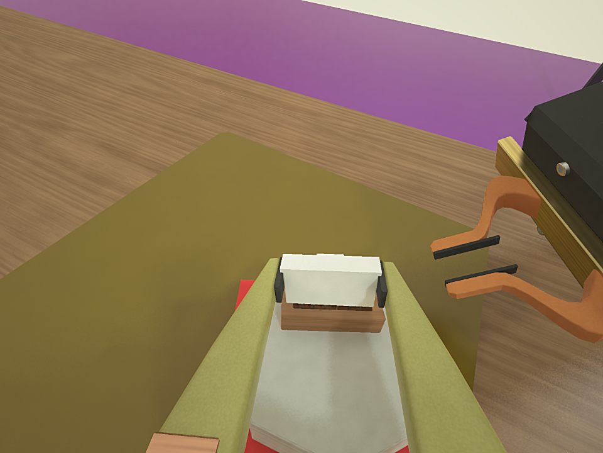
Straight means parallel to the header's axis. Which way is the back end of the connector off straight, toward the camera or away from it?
Toward the camera, by 2°.
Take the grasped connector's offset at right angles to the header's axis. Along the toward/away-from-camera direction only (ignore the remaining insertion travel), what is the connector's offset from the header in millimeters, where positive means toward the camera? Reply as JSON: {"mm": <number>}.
{"mm": 7}
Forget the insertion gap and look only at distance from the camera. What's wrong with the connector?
Too close to the camera.
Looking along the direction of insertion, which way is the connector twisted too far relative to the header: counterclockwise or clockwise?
clockwise
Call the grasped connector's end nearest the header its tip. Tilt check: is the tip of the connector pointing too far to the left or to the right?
right
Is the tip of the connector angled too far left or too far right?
Too far right
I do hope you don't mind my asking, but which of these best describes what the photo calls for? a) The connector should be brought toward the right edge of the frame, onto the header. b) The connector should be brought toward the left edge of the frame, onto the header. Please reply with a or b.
a
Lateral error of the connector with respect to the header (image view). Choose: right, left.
Left
